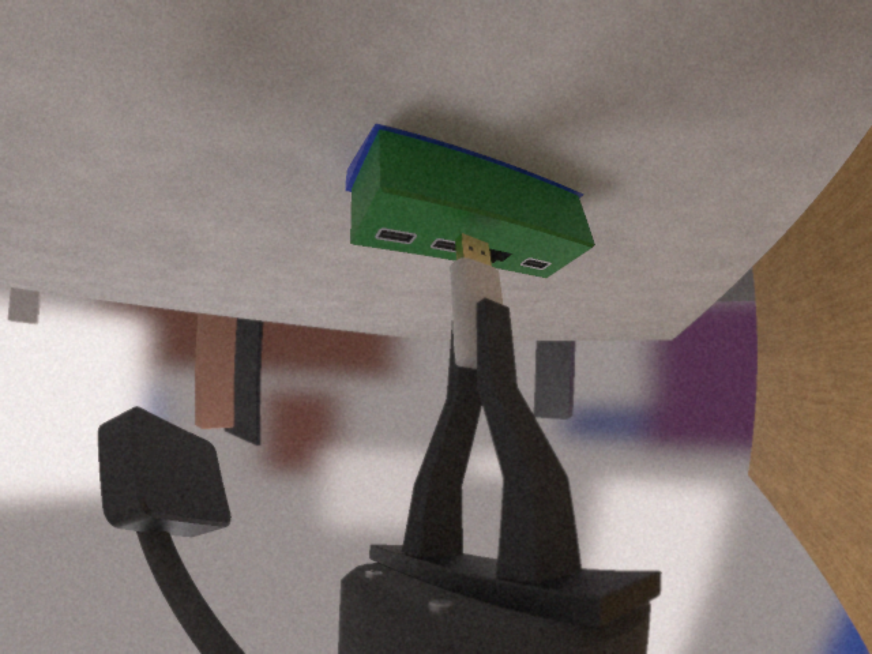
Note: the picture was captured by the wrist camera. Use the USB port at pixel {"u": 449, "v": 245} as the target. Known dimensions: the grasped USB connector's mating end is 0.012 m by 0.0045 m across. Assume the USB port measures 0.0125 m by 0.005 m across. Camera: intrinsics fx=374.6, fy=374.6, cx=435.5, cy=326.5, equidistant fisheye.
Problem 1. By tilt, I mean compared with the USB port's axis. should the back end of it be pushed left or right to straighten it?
right
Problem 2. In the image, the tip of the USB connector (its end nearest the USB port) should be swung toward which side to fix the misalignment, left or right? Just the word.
left
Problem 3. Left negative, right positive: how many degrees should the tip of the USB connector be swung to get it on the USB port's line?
-3°
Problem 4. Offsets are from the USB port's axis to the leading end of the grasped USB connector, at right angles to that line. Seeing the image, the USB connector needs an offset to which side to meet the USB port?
The left
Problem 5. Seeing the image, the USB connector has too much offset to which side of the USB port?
The right
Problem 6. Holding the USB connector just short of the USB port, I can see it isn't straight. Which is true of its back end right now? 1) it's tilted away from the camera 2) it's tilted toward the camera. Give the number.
2
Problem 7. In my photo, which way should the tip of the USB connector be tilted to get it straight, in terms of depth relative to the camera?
Toward the camera
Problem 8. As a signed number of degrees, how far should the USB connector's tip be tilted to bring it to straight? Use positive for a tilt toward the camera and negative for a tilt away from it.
+5°
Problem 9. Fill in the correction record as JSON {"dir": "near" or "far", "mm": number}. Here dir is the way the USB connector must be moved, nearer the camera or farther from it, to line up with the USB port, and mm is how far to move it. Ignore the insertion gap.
{"dir": "far", "mm": 10}
